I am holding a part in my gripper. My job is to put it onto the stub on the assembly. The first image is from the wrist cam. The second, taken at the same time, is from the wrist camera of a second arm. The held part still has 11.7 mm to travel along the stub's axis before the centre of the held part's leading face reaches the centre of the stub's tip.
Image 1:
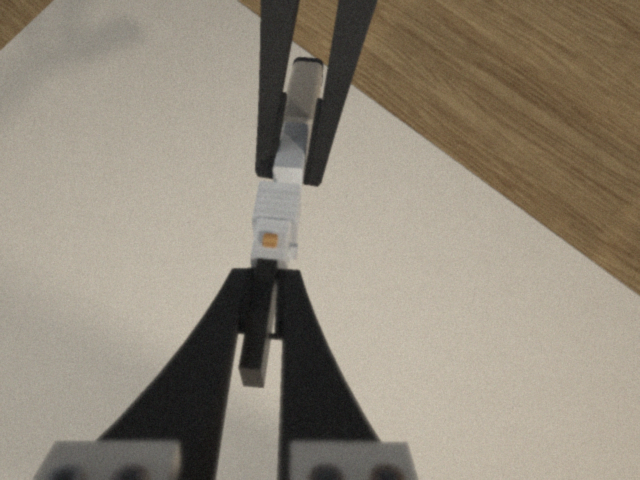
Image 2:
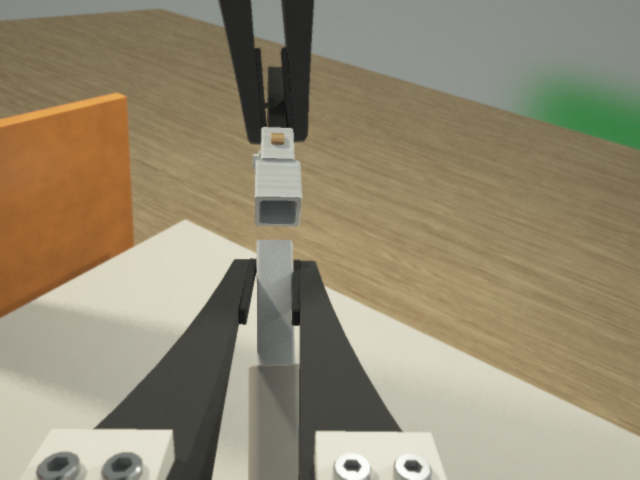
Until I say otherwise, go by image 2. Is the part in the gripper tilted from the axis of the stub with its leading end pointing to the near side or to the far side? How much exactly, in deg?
18° to the near side
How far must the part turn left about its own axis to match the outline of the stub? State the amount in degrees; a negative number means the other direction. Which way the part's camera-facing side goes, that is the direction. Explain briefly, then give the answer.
Across its leading end, its midline runs from (254, 212) to (300, 212)
Matched to the stub, that would run from (254, 212) to (300, 212)
So it's rolled about 0°
Answer: 0
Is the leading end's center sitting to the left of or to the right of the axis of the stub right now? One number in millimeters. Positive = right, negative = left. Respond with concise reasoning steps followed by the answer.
Leading end at (277, 212), stub at (274, 245)
Gap along the axis ≈ 11.7 mm
Pushed straight on, it lands at (278, 245)
Its miss has a component of 4.4 px right
Scale that way ≈ 2.99 px/mm
Offset = 4.4 / 2.99 = 1.5 mm
Answer: 1.5
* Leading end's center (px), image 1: (280, 195)
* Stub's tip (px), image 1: (287, 180)
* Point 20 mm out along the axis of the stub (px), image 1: (282, 209)
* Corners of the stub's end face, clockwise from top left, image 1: (273, 166), (302, 168), (301, 193), (272, 191)
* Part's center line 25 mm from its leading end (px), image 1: (271, 251)
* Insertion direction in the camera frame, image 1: [0.05, -0.62, 0.78]
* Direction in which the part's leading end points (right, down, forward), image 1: [0.08, -0.83, 0.55]
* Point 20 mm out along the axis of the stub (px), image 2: (273, 190)
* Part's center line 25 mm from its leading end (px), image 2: (276, 160)
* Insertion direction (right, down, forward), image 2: [0.04, 0.95, -0.31]
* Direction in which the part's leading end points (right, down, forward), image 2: [0.06, 0.80, -0.59]
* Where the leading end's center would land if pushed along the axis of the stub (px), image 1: (284, 179)
